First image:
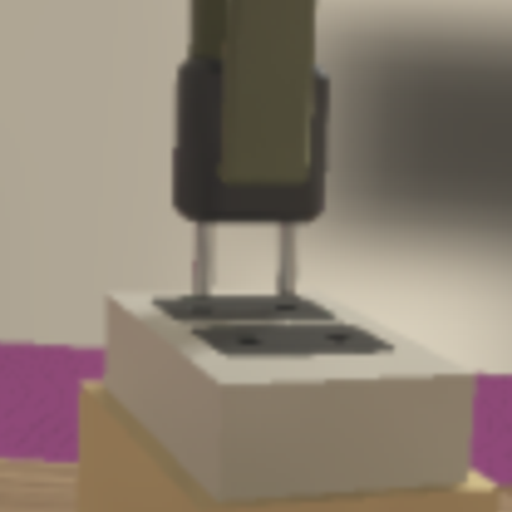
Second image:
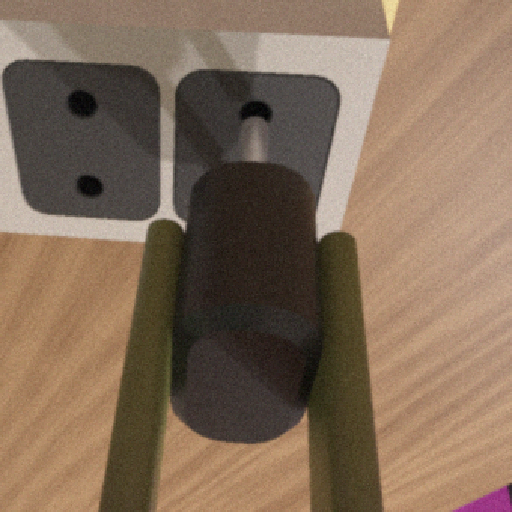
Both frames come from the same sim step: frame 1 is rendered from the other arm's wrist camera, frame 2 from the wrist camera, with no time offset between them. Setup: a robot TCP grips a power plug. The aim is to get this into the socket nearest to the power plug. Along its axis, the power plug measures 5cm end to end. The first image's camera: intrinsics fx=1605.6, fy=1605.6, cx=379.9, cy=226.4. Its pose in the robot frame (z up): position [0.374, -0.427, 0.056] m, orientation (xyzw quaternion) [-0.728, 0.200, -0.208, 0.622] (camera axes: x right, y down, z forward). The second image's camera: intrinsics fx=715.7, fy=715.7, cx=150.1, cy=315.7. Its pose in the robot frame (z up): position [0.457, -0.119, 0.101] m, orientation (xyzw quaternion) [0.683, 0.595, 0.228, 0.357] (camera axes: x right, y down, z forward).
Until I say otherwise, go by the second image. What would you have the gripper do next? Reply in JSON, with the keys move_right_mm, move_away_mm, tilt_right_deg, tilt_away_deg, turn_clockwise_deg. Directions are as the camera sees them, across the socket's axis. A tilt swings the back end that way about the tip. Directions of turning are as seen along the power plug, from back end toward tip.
{"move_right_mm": 0.0, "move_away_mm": -0.3, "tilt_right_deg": 0, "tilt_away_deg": 0, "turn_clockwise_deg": 0}
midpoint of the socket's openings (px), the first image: (242, 308)
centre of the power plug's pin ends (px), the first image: (244, 295)
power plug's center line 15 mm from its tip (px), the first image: (247, 226)
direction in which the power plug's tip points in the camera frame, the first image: [-0.05, 0.99, 0.14]
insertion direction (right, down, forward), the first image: [-0.05, 0.99, 0.14]
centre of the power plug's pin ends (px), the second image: (249, 169)
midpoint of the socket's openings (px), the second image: (249, 158)
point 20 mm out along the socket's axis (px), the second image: (247, 230)
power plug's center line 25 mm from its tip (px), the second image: (245, 264)
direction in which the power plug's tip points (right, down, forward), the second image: [0.11, -0.76, 0.64]
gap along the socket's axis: 2.9 mm
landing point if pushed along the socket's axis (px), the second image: (249, 159)
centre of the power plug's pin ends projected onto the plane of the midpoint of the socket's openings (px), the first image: (243, 308)
